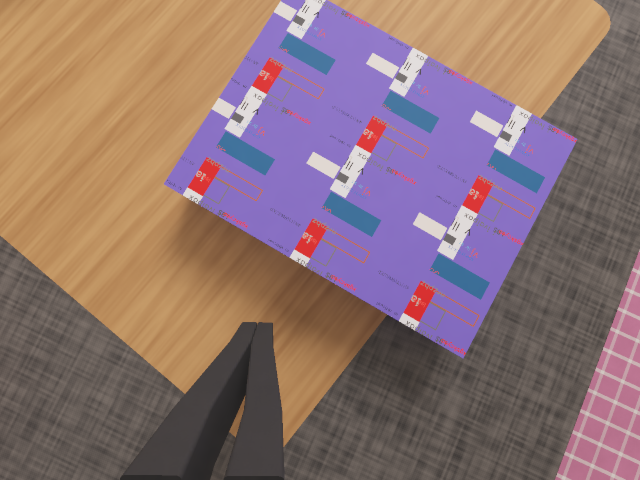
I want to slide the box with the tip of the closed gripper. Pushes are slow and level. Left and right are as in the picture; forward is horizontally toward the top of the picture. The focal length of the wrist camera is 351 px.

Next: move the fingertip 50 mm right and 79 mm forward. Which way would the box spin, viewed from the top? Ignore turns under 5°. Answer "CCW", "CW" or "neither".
neither
